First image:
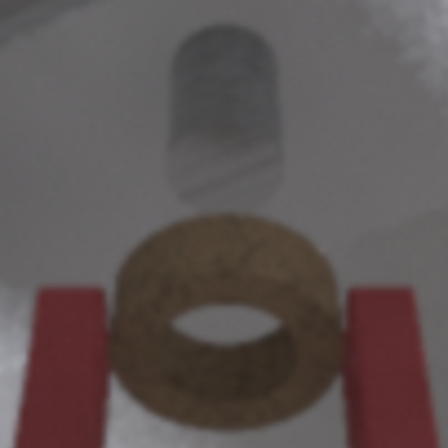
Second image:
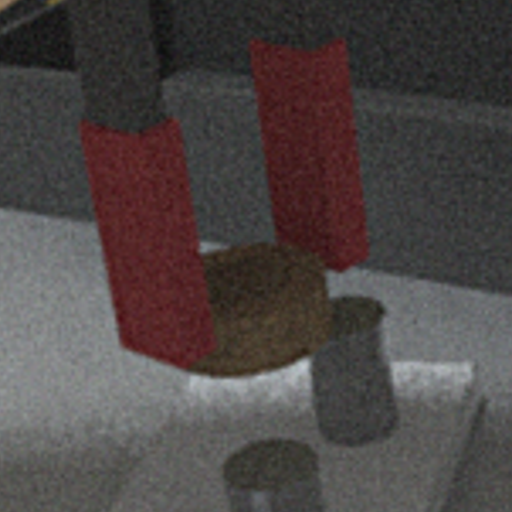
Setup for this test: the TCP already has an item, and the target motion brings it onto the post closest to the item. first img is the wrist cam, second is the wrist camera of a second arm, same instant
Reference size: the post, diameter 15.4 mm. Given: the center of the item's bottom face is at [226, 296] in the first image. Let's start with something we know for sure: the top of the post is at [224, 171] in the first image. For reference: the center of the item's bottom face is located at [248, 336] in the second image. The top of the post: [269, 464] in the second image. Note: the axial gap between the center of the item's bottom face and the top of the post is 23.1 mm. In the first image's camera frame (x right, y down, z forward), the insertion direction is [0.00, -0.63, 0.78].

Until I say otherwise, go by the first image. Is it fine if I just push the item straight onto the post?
Yes. It's lined up and straight, so slide it straight on.
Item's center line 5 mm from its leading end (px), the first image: [226, 327]
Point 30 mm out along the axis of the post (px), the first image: [224, 340]
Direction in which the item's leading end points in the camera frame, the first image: [0.00, -0.63, 0.77]
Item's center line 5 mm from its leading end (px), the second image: [243, 307]
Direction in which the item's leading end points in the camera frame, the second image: [0.07, 0.81, 0.58]
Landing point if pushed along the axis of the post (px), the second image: [269, 465]
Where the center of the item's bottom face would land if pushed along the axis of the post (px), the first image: [226, 170]
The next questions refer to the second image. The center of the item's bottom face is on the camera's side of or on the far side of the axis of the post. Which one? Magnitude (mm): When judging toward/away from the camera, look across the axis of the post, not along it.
Camera's side, 0.2 mm
